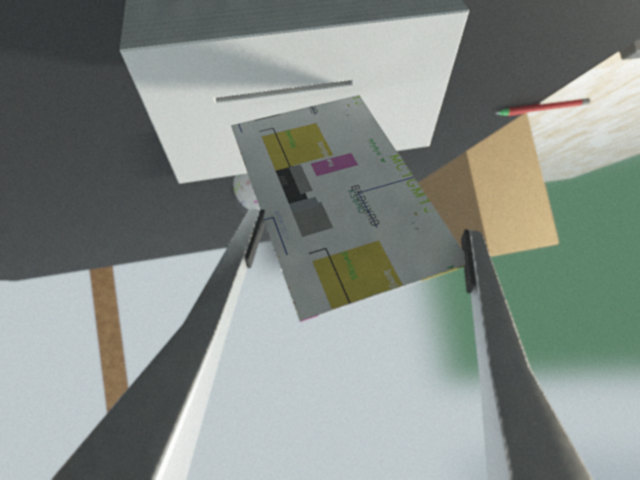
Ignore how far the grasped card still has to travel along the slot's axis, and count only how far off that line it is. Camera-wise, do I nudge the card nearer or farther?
nearer
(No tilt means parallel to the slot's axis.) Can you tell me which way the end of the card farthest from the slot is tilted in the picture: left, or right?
Right
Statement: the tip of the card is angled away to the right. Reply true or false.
false
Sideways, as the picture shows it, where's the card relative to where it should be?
Too far right
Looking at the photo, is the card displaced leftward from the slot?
No
